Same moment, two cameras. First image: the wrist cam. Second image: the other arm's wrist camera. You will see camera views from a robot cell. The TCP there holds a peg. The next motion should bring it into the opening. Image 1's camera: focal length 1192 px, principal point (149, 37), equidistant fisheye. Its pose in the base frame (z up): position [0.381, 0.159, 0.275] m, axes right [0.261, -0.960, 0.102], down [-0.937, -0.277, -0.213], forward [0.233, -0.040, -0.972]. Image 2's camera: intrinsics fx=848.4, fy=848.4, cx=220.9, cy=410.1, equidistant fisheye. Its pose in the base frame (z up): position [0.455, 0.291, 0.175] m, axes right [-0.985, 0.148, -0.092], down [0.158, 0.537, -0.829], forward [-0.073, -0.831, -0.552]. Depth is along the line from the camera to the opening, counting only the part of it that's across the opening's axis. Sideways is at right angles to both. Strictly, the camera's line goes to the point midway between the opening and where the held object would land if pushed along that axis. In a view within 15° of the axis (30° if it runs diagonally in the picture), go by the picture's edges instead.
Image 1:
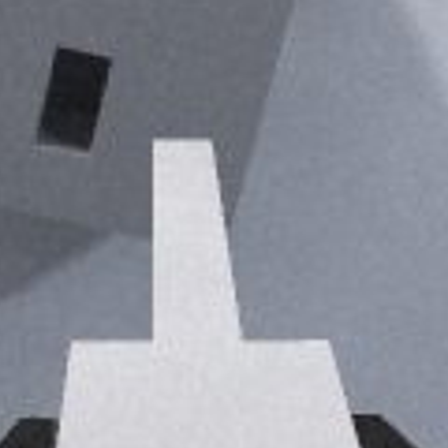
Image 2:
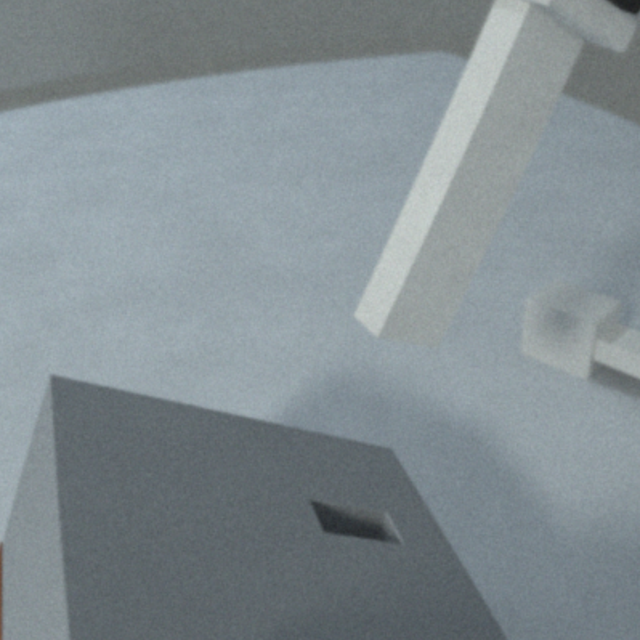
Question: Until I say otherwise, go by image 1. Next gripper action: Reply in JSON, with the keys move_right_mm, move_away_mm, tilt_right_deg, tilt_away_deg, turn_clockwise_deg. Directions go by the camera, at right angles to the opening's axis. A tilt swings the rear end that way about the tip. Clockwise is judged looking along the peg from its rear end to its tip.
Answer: {"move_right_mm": -19.7, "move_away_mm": -3.1, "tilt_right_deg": 0, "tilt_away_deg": 0, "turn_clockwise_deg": 14}
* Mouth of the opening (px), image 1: (73, 102)
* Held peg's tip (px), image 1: (181, 193)
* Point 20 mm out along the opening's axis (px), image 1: (65, 135)
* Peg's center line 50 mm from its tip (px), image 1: (191, 340)
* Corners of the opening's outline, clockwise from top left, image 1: (56, 46), (112, 60), (89, 156), (34, 143)
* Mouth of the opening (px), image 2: (356, 521)
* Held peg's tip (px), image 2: (396, 332)
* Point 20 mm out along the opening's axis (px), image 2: (398, 445)
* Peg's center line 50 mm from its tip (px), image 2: (497, 118)
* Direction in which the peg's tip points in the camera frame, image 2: [-0.35, 0.83, 0.44]
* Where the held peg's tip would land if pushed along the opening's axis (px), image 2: (329, 466)
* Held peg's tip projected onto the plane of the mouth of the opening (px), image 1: (176, 126)
